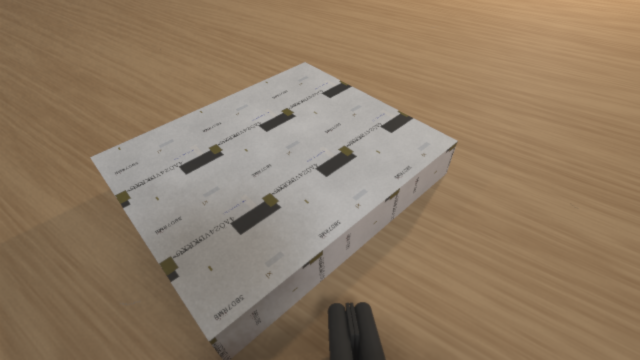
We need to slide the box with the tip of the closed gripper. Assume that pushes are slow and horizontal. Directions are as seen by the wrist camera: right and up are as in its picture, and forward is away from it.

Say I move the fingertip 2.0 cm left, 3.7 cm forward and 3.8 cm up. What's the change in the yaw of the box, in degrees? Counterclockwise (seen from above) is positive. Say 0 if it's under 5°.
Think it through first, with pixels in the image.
The push goes from [349, 322] to [304, 218].
In the image, it goes mostly up.
The center of mass is at [277, 165]. Projected to the push's height, it's at [278, 169].
The push's line passes through the center of mass.
Pushing up, through the center of mass, slides it with almost no turn.
Answer: 0

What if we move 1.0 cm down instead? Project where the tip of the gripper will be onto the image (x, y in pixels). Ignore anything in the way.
[349, 346]
